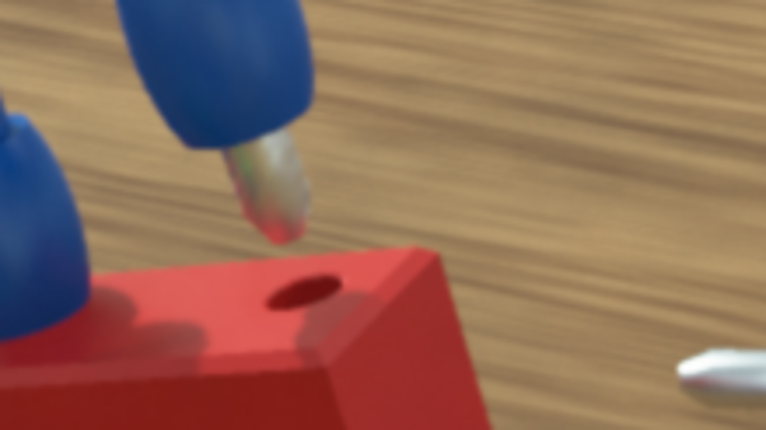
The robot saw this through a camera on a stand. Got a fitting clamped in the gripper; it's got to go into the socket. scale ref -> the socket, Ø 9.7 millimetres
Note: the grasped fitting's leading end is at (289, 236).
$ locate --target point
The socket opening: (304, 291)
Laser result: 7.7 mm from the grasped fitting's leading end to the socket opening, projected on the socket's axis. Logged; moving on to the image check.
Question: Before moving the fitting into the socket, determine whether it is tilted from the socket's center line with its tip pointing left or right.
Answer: right
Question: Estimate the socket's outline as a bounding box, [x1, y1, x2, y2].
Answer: [265, 274, 342, 310]
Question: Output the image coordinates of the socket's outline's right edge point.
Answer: (342, 279)
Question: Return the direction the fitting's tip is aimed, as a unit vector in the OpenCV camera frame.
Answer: [0.31, 0.85, 0.44]
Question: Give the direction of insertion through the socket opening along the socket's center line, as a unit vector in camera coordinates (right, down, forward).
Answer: [0.29, 0.87, 0.41]
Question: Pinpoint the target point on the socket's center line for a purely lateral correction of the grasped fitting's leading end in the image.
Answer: (285, 233)
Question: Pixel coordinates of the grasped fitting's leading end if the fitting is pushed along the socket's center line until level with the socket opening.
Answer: (307, 295)
